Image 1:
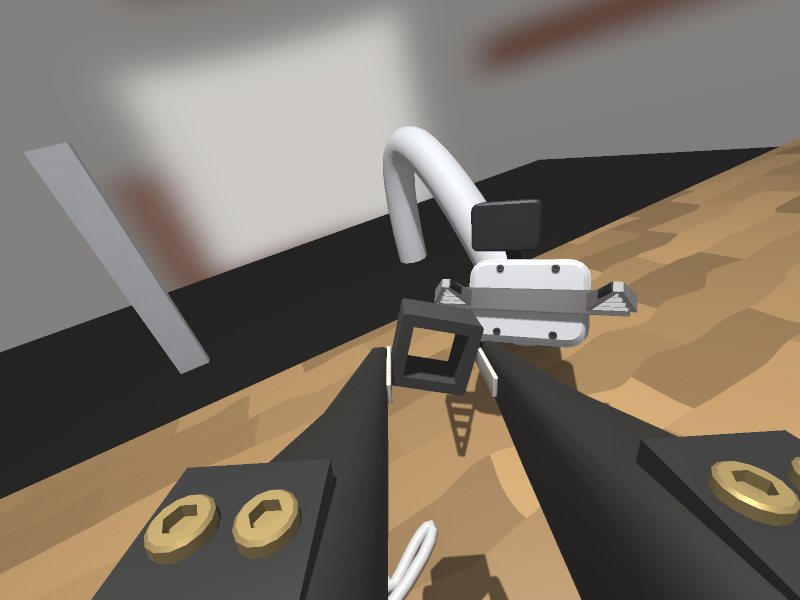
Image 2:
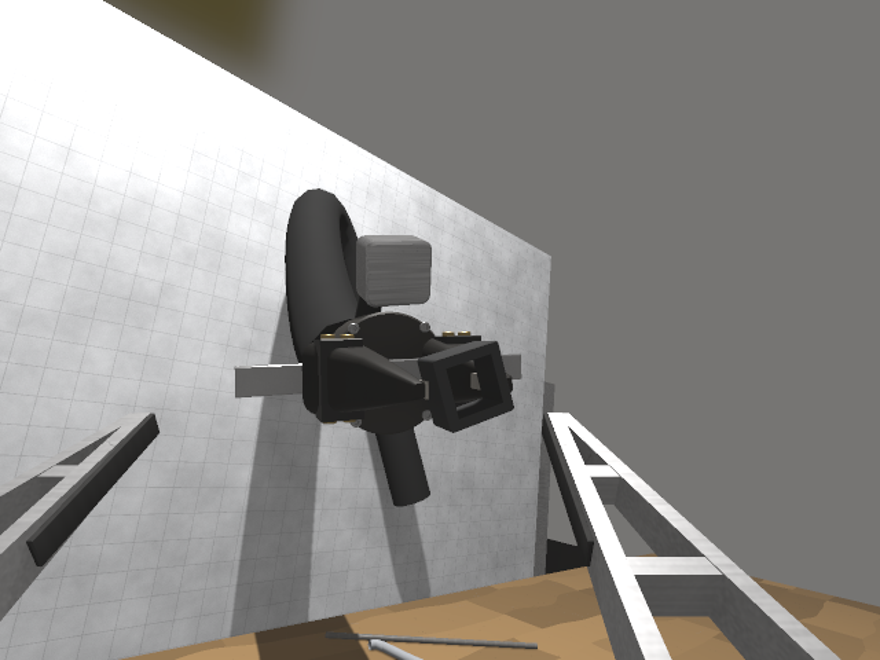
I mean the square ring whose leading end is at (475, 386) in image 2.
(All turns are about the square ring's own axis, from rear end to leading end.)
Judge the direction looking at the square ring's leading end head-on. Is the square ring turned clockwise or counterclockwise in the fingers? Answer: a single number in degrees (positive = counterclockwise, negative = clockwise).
14.1
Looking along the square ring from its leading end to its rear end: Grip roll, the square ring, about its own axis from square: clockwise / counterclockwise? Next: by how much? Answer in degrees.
14.1° counterclockwise
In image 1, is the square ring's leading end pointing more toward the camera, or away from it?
Away
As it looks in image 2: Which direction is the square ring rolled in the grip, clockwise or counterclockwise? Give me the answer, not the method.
Counterclockwise
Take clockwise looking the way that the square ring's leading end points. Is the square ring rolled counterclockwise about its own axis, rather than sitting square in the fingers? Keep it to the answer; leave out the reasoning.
No
